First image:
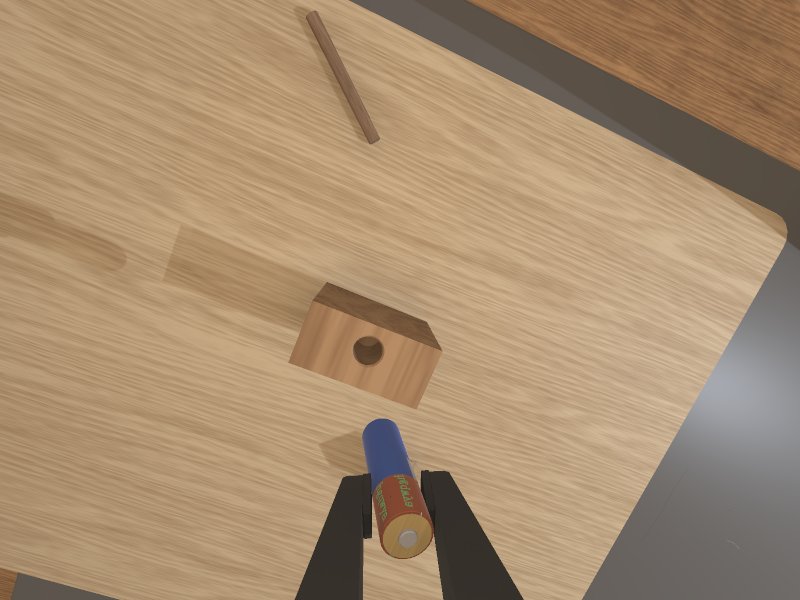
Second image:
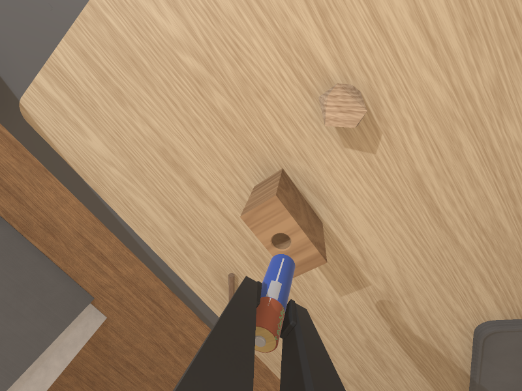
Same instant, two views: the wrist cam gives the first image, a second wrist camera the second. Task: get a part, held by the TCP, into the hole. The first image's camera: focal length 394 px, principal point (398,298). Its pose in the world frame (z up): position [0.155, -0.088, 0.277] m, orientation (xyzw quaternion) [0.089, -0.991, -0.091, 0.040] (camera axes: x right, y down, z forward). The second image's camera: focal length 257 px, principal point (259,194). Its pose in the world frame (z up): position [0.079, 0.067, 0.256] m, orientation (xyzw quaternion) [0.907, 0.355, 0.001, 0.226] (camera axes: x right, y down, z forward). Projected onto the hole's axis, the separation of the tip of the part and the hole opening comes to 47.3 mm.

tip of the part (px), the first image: (380,435)
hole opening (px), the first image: (367,351)
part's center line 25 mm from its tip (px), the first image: (391,476)
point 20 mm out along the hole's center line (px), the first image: (367,365)
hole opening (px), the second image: (281,242)
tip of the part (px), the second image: (282,264)
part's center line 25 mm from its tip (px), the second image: (273,295)
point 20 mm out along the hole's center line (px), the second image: (278,258)
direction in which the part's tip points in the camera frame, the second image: [0.26, -0.35, 0.90]
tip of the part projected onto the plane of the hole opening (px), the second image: (287,222)
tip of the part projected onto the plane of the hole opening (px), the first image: (378,385)
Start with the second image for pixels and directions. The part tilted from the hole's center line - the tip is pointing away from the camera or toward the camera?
away
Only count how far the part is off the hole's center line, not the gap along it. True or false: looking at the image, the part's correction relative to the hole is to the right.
False
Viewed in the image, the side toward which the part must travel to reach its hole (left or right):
Left
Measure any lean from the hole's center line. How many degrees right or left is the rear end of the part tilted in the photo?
6° left.
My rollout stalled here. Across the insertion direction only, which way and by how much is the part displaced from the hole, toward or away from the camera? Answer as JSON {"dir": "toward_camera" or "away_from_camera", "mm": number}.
{"dir": "toward_camera", "mm": 18}
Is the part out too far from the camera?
No
